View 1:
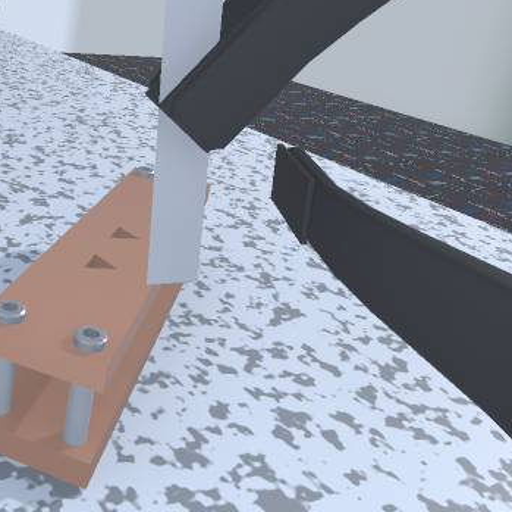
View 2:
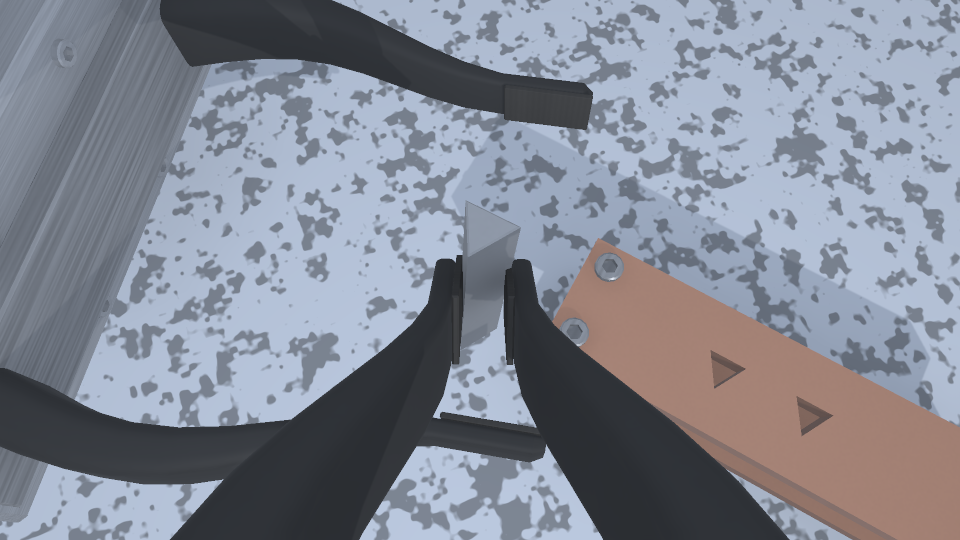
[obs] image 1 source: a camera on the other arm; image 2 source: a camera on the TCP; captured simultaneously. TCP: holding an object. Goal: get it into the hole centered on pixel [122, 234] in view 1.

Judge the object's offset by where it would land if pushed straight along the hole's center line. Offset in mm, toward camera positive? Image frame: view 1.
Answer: 75 mm
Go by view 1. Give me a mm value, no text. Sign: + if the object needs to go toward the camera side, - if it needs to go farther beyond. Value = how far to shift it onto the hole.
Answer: -75
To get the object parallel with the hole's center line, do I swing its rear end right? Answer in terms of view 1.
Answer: Yes
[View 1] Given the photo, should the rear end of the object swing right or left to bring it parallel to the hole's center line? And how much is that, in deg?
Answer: Right, 6°
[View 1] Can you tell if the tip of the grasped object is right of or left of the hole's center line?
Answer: Right
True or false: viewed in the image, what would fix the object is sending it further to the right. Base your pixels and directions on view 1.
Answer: False
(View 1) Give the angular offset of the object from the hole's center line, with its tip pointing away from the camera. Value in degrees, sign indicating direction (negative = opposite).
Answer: -1
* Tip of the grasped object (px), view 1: (167, 277)
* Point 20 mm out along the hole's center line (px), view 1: (134, 167)
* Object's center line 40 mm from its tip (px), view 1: (187, 8)
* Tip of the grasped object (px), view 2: (472, 329)
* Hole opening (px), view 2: (810, 415)
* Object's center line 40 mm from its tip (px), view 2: (482, 246)
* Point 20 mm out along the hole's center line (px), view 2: (857, 408)
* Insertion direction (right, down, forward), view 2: [0.00, 0.27, 0.96]
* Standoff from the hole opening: 27 mm
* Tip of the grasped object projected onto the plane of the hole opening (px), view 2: (474, 352)
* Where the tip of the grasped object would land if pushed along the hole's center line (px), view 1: (138, 423)
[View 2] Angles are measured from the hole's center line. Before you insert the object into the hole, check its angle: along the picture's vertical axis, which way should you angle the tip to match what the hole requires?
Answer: Up
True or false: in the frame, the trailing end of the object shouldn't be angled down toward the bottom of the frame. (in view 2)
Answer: False
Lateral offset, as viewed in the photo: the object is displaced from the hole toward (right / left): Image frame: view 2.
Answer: Left
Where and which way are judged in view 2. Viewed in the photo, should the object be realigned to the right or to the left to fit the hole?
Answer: Right
